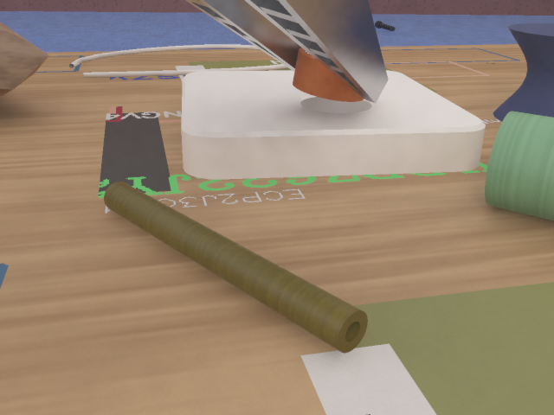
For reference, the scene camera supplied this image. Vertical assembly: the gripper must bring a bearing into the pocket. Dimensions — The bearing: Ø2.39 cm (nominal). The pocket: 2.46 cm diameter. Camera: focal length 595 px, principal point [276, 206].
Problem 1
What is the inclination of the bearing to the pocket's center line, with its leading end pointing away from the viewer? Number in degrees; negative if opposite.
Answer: +1
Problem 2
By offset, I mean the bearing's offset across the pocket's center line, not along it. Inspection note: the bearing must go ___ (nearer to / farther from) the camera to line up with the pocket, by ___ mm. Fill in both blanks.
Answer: Farther from, 10.2 mm
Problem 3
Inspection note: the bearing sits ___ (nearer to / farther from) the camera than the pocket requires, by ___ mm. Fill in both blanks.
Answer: Nearer to, 10.2 mm
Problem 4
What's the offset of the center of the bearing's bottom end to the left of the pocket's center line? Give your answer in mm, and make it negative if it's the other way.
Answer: +2.7
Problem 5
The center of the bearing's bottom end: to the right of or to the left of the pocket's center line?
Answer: left
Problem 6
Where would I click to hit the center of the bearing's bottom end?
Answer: [328, 90]
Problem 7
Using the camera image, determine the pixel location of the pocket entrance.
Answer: [336, 104]
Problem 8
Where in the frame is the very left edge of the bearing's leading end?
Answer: [292, 82]
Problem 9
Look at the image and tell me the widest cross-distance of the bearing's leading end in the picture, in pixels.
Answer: 74
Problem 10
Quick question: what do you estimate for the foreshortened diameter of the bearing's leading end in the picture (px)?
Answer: 17
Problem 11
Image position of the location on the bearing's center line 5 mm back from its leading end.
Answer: [331, 75]
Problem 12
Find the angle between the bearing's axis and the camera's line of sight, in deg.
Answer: 77
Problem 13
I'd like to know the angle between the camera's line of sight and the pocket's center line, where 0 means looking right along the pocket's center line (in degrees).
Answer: 77
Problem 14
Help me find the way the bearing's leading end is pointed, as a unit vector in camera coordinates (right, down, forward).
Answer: [-0.17, 0.89, 0.42]
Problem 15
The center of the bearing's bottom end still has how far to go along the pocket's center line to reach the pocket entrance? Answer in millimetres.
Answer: 7.0 mm
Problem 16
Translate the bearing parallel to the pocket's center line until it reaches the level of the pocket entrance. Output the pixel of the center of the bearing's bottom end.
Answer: [327, 111]
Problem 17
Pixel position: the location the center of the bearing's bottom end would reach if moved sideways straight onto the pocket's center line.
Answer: [337, 84]
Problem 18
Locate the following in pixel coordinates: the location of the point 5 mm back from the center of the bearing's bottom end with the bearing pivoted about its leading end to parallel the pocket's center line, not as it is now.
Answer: [329, 74]
